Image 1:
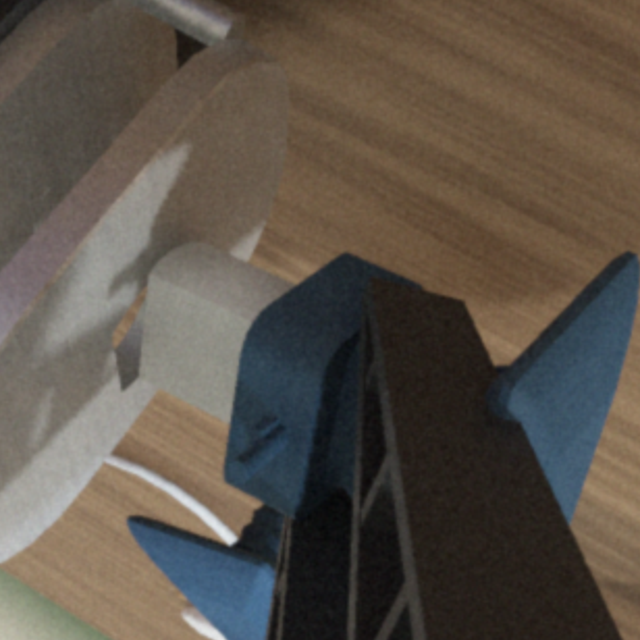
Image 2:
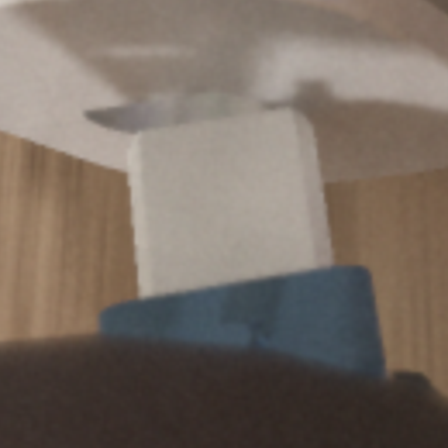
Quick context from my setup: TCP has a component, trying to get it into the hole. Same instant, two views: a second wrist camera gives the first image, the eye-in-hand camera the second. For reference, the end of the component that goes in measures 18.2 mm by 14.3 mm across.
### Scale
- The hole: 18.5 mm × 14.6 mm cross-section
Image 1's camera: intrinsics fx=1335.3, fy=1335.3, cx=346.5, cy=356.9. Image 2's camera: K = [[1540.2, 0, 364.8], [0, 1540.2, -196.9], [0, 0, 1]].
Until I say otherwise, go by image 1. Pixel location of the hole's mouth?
(142, 333)

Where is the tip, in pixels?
(168, 309)

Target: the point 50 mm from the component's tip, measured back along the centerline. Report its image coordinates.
(541, 489)

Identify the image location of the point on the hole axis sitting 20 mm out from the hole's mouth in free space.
(281, 414)

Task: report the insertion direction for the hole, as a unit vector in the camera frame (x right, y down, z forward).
[-0.85, -0.49, 0.17]

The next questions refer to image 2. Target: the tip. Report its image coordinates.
(220, 136)

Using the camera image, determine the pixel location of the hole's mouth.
(177, 114)

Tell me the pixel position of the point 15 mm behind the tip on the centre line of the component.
(238, 290)

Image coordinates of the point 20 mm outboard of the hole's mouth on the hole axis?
(166, 329)

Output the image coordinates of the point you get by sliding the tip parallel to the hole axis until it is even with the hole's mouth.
(220, 118)

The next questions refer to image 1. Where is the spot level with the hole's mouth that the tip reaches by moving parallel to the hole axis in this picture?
(156, 302)

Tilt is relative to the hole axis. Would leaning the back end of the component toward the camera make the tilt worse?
Yes

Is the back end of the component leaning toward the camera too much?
Yes

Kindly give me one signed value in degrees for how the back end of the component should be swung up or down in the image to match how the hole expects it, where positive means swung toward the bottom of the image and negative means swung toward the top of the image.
+4°

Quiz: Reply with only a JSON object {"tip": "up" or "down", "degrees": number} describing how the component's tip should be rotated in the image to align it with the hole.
{"tip": "up", "degrees": 4}

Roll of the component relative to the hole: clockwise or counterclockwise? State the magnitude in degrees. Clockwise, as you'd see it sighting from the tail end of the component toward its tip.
Clockwise, 27 degrees

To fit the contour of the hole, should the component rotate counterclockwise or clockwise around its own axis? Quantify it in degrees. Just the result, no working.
Counterclockwise, 27 degrees

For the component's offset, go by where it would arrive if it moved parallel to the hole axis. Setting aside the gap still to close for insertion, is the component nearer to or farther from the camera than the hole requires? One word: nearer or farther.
nearer

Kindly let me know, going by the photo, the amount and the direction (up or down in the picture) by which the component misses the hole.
Up, 4.1 mm

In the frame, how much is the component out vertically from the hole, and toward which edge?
4.1 mm, toward the top edge
